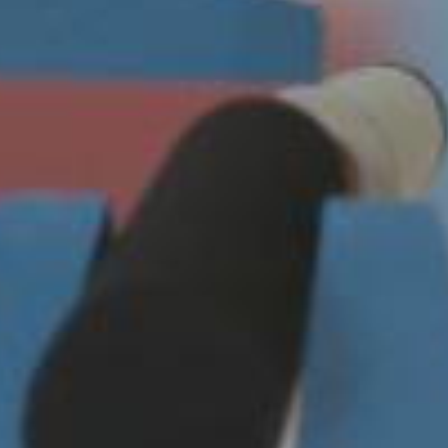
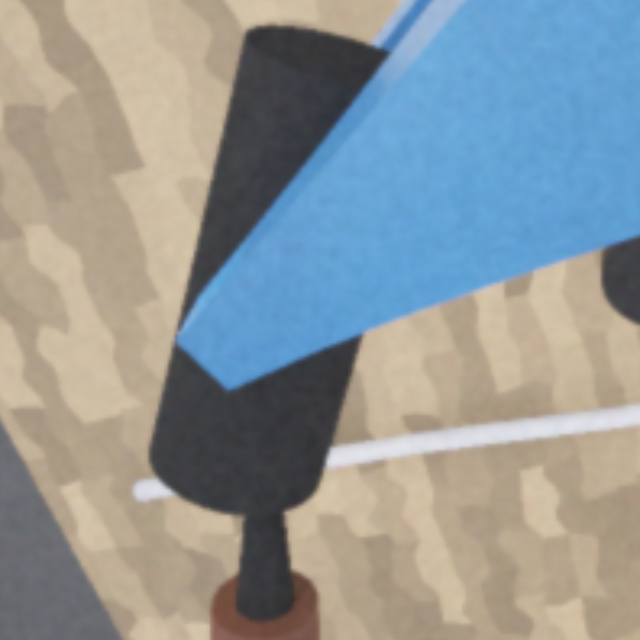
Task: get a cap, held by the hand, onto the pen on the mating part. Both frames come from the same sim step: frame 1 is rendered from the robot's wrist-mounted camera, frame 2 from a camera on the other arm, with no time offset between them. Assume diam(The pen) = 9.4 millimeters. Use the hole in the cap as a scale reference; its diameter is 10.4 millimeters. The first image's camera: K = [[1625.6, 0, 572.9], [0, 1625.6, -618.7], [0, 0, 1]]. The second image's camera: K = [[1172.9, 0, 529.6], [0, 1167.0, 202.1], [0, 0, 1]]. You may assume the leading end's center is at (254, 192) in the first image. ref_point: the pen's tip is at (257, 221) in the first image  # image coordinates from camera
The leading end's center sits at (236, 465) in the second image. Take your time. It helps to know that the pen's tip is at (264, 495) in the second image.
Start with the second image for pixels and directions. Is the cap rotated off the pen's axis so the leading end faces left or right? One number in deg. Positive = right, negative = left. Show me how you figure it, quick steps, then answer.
Leading end at (236, 465)
30 mm back along its center line: (331, 99)
If it were straight, that would be at (228, 86)
The difference has a component of 102.5 px right
At about 15.16 px/mm, that's 102.5 / 15.16 = 6.8 mm
Its rear end leans asin(6.8 / 30) = 13° that way, so its leading end points left
Answer: -13

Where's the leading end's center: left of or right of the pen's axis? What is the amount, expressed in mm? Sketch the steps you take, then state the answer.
Leading end at (236, 465), pen at (264, 495)
Gap along the axis ≈ 2.6 mm
Pushed straight on, it lands at (236, 494)
Its miss has a component of 27.7 px left
Scale that way ≈ 13.4 px/mm
Offset = 27.7 / 13.4 = 2.1 mm
Answer: Left, 2.1 mm
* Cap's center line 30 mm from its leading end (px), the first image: (166, 393)
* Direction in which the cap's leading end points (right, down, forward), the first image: [-0.04, 0.15, 0.99]
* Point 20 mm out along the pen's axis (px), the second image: (262, 260)
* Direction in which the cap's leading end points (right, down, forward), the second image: [-0.29, 0.90, 0.31]
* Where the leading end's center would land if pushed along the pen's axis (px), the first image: (260, 188)

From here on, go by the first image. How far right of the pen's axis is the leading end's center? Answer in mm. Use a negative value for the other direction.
0.1
